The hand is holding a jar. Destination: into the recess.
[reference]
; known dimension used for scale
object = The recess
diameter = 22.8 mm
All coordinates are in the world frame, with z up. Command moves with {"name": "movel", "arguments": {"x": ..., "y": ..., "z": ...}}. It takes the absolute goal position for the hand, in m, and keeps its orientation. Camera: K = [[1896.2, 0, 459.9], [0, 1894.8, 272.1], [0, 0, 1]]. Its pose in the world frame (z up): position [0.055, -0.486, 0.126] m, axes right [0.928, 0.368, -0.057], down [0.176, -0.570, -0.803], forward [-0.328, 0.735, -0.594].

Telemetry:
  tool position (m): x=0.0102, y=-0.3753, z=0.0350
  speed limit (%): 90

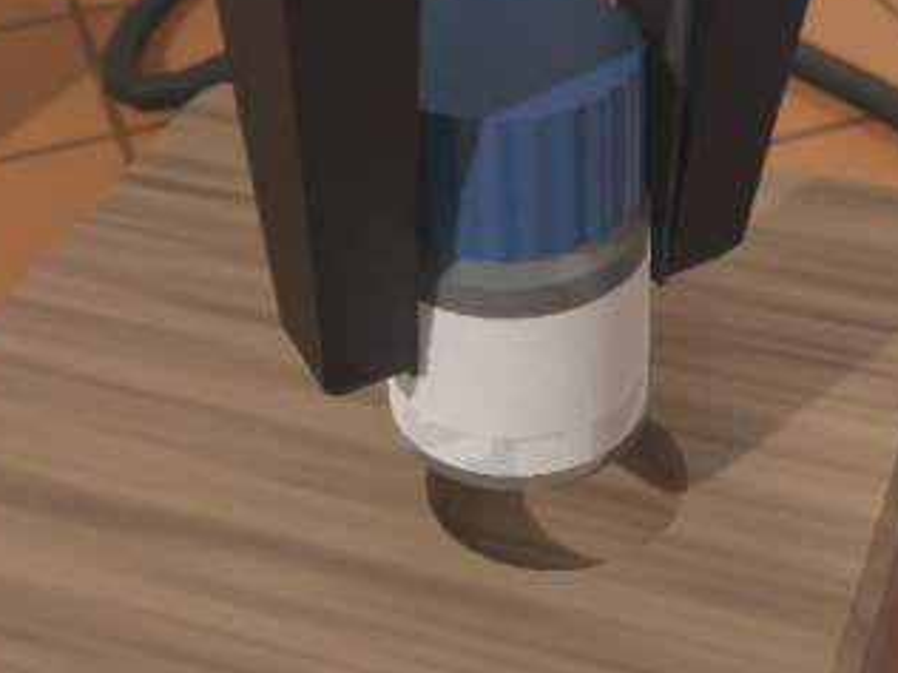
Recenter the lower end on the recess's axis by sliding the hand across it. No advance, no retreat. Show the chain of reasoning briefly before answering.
Now at x=0.0102, y=-0.3753, z=0.0350
Move by x=0.0018, y=0.0033, z=0.0000
x: 0.0102 + 0.0018 = 0.0120
y: -0.3753 + 0.0033 = -0.3720
z: 0.0350 + 0.0000 = 0.0350
=> {"name": "movel", "arguments": {"x": 0.0120, "y": -0.3720, "z": 0.0350}}

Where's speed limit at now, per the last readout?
90%
